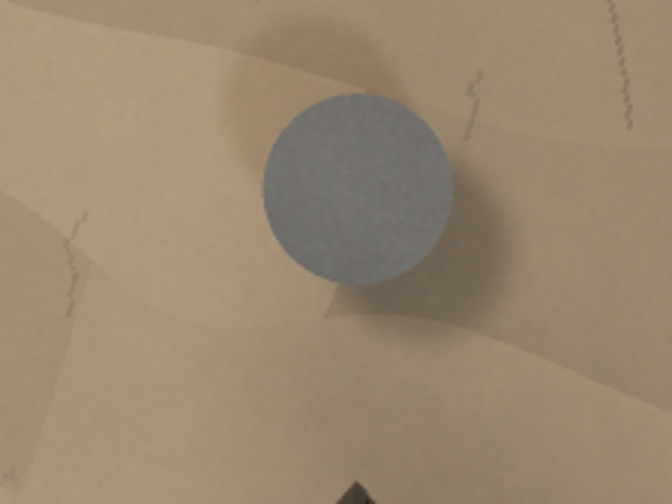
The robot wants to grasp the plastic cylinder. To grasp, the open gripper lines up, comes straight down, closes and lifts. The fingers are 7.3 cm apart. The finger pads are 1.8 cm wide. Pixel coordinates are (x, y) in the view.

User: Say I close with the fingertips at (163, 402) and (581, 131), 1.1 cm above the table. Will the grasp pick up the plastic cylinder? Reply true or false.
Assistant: true
